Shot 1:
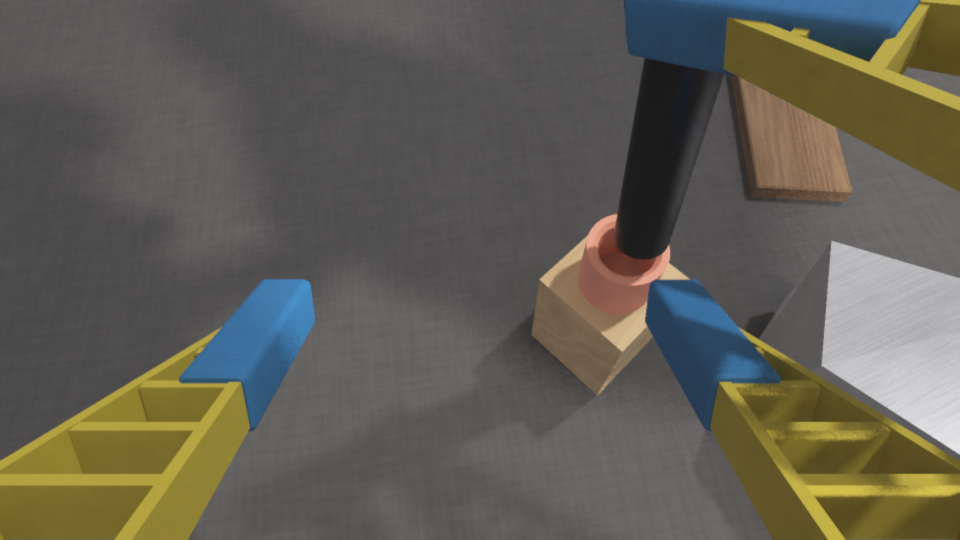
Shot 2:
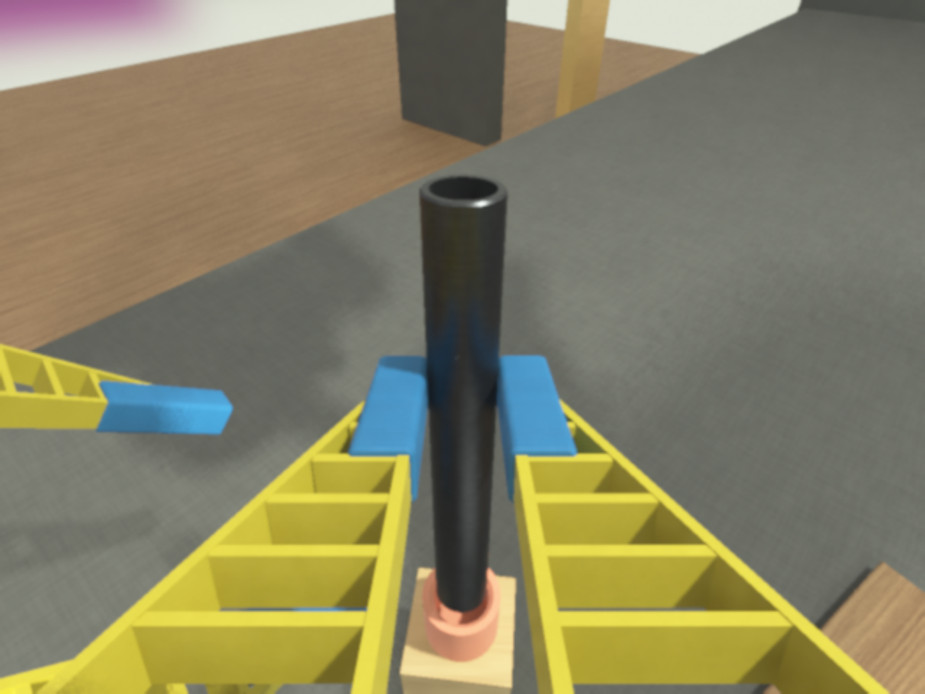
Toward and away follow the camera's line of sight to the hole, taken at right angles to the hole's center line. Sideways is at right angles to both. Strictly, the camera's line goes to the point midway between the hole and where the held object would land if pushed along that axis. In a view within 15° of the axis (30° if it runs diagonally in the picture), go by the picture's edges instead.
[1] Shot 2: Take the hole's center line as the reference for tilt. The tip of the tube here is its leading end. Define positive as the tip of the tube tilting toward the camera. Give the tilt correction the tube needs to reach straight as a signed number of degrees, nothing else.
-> -6
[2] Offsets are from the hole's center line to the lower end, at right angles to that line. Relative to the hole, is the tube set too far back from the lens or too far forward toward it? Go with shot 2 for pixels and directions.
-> Too far forward toward the lens, 2 mm.
